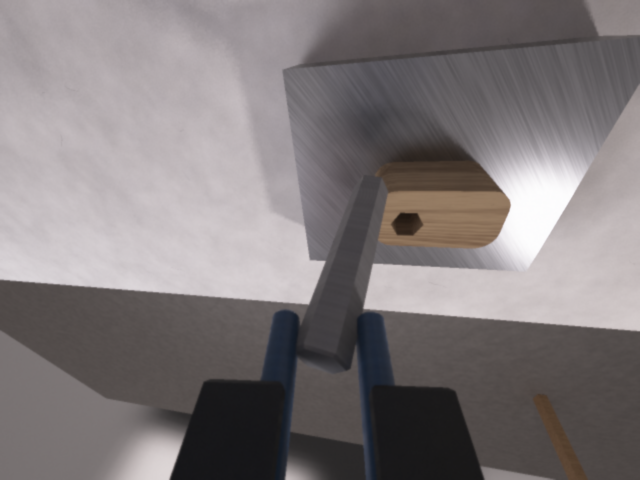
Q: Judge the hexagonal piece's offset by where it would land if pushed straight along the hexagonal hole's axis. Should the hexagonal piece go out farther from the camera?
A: Yes
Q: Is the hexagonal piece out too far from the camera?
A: No
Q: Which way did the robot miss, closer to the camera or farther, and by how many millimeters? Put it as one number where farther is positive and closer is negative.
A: -26.4 mm
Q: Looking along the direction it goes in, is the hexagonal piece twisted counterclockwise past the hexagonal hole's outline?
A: No.
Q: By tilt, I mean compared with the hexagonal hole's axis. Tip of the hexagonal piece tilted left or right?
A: Right
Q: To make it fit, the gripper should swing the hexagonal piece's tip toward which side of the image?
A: Left
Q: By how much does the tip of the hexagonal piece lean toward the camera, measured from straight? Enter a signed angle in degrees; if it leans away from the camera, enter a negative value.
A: 4.5°
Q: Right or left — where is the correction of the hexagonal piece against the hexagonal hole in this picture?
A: Right
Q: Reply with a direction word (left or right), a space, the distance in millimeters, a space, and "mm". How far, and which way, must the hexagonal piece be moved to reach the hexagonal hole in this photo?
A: right 16.5 mm
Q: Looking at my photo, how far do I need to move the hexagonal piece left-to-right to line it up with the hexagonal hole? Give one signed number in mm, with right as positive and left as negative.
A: +16.5 mm
